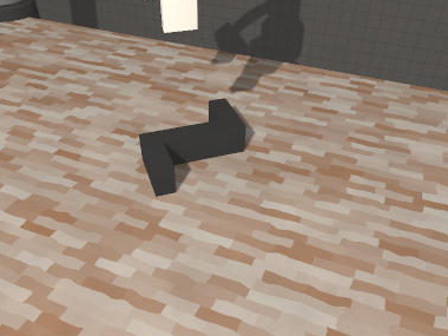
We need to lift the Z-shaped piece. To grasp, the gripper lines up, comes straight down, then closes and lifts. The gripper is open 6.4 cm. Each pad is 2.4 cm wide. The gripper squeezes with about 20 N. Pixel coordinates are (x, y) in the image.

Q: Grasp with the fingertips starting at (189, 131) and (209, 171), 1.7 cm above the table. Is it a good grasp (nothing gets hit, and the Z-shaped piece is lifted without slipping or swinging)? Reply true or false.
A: true
